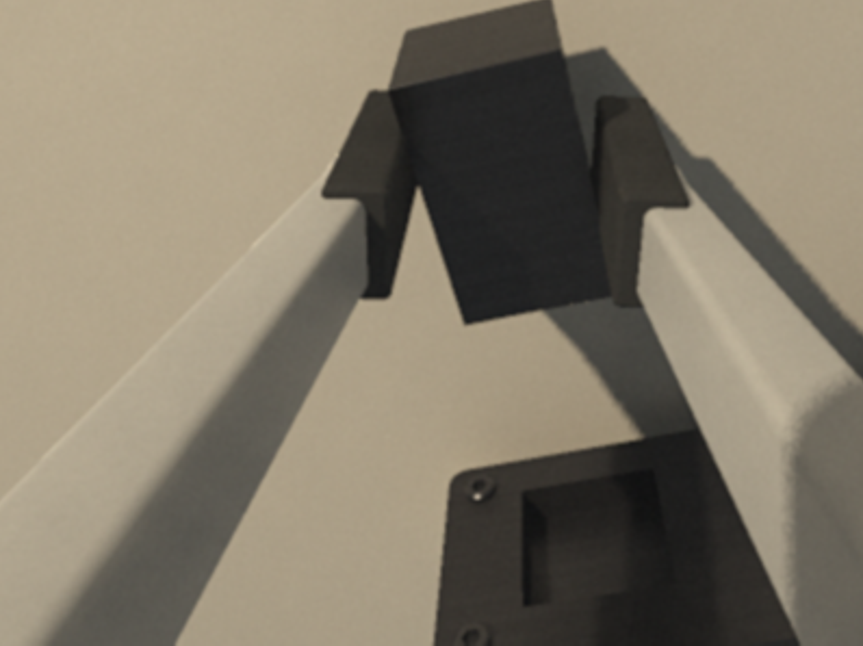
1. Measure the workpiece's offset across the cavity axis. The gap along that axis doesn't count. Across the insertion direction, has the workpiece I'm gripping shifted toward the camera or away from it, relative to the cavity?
It has shifted away from the camera.

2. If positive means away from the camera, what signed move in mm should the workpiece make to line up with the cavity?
-9 mm

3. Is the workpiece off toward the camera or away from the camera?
away from the camera

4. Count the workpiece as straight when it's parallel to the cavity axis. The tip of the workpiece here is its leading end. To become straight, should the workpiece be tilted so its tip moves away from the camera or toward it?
It should be tilted so its tip moves toward the camera.

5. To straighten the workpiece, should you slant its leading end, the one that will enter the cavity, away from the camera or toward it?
toward

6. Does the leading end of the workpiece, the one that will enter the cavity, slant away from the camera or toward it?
away

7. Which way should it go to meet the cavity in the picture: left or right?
Left

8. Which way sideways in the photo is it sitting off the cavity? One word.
right

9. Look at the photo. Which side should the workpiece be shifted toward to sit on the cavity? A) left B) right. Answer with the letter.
A
